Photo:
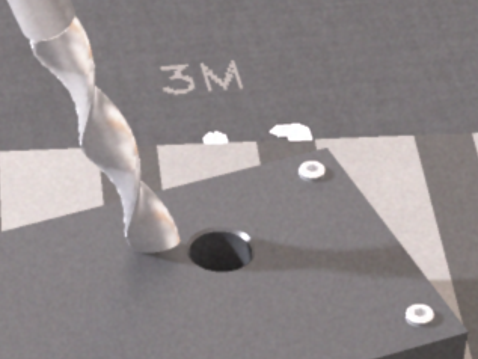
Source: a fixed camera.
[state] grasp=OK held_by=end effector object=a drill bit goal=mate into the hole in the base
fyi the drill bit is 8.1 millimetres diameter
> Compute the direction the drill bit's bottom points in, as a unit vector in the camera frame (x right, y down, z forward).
[0.35, 0.63, 0.70]
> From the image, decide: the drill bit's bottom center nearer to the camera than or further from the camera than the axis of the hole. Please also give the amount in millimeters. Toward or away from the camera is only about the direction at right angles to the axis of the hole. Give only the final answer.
nearer, 0.9 mm
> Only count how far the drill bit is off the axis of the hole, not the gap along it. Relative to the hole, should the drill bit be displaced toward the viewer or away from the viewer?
Away from the viewer
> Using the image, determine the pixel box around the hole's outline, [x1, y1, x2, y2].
[189, 228, 252, 270]
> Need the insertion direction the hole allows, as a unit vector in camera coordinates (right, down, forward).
[0.01, 0.71, 0.70]
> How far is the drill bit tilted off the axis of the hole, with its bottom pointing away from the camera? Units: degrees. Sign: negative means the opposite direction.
5
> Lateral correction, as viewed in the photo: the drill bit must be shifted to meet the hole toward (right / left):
Right
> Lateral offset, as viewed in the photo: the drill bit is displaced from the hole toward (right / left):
Left
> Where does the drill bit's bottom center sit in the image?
(156, 244)
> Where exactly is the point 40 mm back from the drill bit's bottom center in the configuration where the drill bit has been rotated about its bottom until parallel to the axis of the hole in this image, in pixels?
(160, 36)
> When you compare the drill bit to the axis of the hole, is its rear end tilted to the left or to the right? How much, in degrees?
left, 20°
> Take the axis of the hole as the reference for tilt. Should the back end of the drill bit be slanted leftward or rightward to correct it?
It should be slanted rightward.
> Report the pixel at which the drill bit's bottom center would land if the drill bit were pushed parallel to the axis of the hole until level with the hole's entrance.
(156, 251)
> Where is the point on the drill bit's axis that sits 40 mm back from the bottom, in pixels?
(67, 59)
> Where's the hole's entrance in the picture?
(220, 249)
